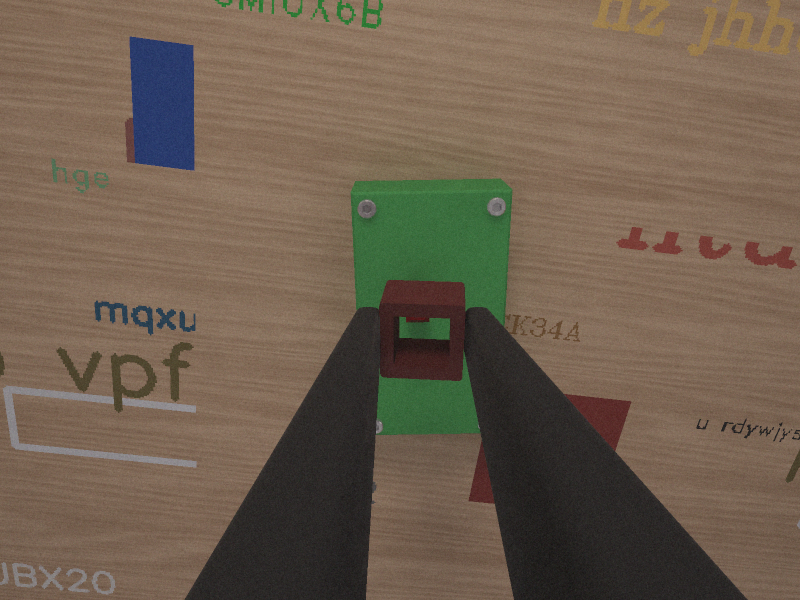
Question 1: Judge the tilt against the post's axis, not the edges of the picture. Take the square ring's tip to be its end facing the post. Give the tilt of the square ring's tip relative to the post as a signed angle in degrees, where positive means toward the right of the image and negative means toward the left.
+6°
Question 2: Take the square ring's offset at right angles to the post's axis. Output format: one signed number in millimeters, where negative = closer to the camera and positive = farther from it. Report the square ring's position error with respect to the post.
-12.2
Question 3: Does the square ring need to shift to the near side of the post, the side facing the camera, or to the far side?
far
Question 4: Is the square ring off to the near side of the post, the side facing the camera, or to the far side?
near
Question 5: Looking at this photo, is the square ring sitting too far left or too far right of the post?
It's sitting too far right.
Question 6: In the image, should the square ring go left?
Yes
